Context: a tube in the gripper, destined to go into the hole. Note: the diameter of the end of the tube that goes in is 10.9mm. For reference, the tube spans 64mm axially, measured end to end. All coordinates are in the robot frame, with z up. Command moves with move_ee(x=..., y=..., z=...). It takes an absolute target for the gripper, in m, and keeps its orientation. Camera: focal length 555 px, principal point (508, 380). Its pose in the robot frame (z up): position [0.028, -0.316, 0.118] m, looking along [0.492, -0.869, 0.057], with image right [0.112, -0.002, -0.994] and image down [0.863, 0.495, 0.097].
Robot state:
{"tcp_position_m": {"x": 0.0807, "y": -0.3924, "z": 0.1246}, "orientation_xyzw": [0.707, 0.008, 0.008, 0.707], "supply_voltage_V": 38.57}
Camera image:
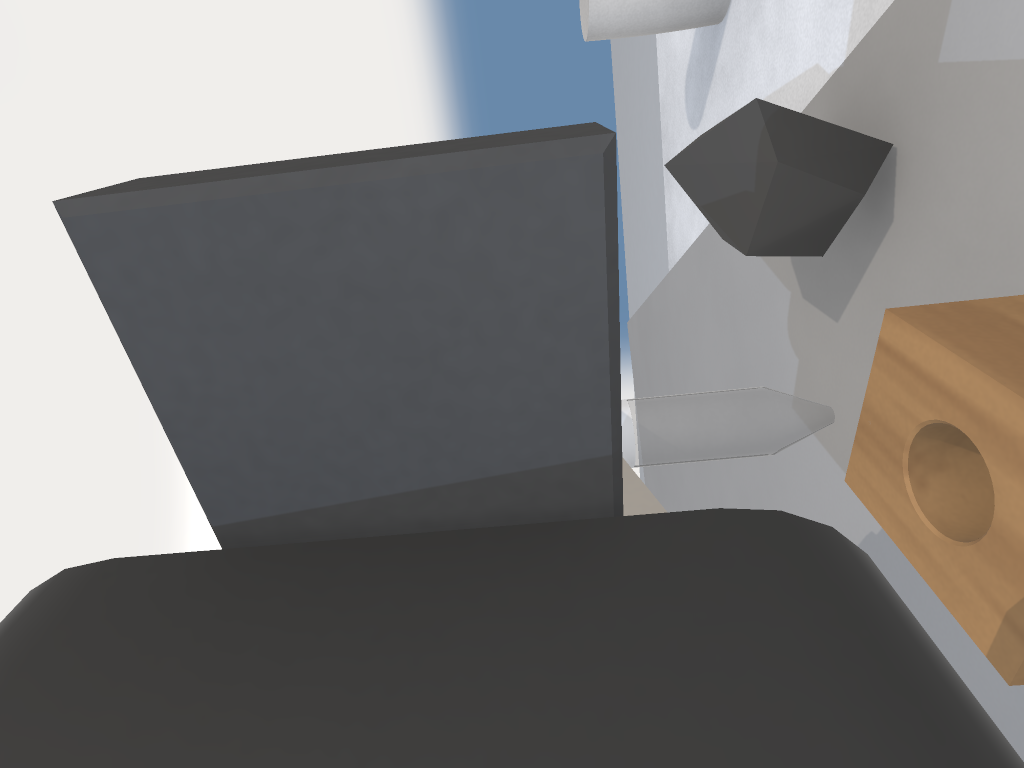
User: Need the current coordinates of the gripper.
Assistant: {"x": 0.0807, "y": -0.3924, "z": 0.1246}
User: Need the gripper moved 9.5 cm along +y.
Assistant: move_ee(x=0.0807, y=-0.2974, z=0.1246)
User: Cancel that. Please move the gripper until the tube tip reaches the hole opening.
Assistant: move_ee(x=0.0755, y=-0.3702, z=0.1234)
